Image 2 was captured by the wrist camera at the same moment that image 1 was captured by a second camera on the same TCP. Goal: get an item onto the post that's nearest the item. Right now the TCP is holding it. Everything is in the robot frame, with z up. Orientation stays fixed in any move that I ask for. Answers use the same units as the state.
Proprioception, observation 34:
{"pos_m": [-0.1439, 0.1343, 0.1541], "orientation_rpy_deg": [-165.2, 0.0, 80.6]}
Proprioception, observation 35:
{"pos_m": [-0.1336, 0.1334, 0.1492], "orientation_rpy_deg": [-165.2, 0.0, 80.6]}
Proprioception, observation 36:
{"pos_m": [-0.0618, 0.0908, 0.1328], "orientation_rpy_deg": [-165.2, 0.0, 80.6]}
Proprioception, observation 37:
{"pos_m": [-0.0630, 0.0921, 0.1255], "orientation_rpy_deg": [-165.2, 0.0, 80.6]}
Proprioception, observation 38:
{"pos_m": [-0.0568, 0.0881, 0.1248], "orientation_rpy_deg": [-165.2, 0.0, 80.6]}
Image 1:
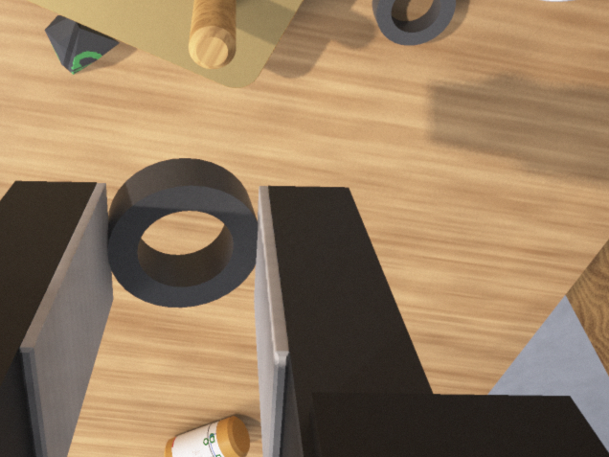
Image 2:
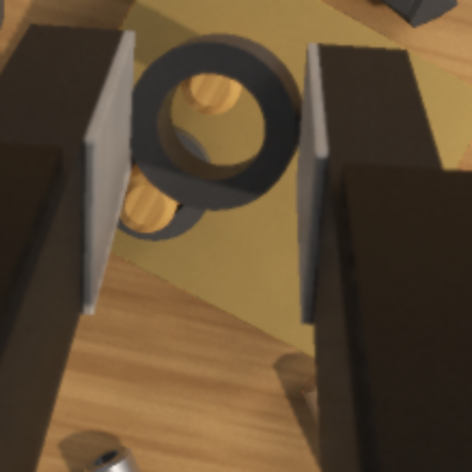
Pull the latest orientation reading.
[-165.2, 0.0, 80.6]
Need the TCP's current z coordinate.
0.1248
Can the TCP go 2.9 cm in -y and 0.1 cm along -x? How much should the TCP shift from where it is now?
[-0.0010, -0.0290, 0.0000]
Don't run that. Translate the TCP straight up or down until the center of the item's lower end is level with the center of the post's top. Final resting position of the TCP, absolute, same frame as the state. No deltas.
[-0.0568, 0.0881, 0.0639]
